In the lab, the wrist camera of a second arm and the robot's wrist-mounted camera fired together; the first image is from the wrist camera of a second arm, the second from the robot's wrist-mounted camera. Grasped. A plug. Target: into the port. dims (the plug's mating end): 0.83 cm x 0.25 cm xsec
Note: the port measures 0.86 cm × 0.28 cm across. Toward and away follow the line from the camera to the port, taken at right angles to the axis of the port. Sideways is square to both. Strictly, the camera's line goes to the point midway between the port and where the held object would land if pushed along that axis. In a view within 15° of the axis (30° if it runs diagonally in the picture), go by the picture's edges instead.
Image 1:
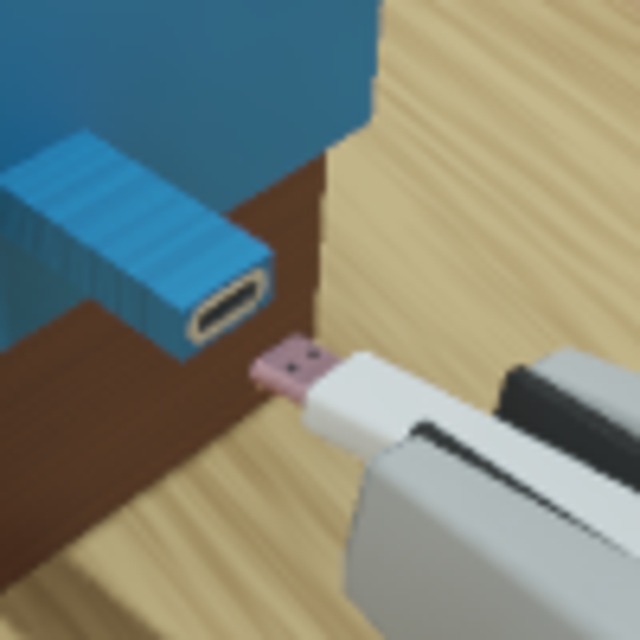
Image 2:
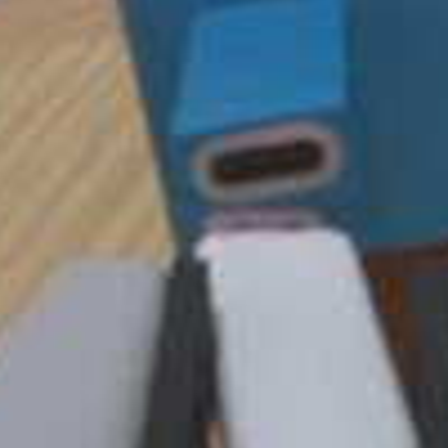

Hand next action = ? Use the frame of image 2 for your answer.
Tilt the plug's back end 7° left, pivoting on its tip. Roll it 11° counterclockwise, as seen from its back end. Shift the plug 0.0020 m to the near side. Then slide it straight in.
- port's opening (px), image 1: [227, 305]
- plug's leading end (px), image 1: [273, 356]
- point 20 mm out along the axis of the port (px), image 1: [380, 409]
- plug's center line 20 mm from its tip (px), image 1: [447, 449]
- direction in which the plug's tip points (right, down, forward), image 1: [-0.81, -0.39, 0.43]
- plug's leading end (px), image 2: [262, 226]
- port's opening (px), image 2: [266, 163]
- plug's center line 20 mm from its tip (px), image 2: [293, 349]
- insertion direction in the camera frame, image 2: [0.05, -0.47, 0.88]
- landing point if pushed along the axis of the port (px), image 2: [265, 189]
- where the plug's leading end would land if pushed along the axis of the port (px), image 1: [224, 322]
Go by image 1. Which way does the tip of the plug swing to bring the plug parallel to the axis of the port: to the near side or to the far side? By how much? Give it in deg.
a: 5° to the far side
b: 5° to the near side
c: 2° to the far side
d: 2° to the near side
a
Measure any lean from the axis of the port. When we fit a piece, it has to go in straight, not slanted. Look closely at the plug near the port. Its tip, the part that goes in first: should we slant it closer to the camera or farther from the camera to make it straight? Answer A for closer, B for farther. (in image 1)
B
